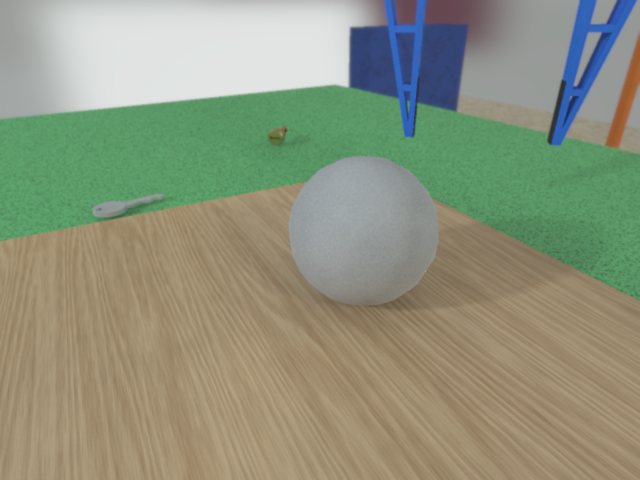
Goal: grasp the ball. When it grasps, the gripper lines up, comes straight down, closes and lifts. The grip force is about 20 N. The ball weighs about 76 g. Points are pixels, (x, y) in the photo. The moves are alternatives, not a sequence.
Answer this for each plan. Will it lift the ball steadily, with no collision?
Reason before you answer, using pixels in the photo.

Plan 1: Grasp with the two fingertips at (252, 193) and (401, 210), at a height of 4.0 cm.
Way in: a finger hits the ball at (403, 171).
Answer: No.

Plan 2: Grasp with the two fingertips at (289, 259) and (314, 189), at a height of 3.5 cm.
Way in: clear.
The fingers overlap it by 1.8 cm from their tips.
They meet a corner or a slope.
That's too steep for friction to hold.
Answer: No.

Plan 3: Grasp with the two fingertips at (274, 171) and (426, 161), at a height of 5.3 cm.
Way in: clear.
The fingers overlap it by 0.5 cm from their tips.
They meet a corner or a slope.
That's too steep for friction to hold.
Answer: No.

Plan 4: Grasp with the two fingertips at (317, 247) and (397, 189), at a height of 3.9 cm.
Way in: clear.
The fingers overlap it by 2.4 cm from their tips.
Width at the pads: 5.9 cm
Once gripped, the pads press on it about 10° from head-on.
Weight: about 76 g
Center of mass: (362, 231), 0.1 cm horizontally from the middle of where it's gripped
The pads can hold that.
Answer: Yes.

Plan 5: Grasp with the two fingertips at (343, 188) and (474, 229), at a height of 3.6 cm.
Way in: clear.
The fingers overlap it by 2.0 cm from their tips.
They meet a corner or a slope.
That's too steep for friction to hold.
Answer: No.

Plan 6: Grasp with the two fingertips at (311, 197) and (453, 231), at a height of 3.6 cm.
Way in: clear.
The fingers overlap it by 2.6 cm from their tips.
Width at the pads: 5.8 cm
Once gripped, the pads press on it about 20° from head-on.
Weight: about 76 g
Center of mass: (362, 231), 1.0 cm horizontally from the middle of where it's gripped
The pads can hold that.
Answer: Yes.
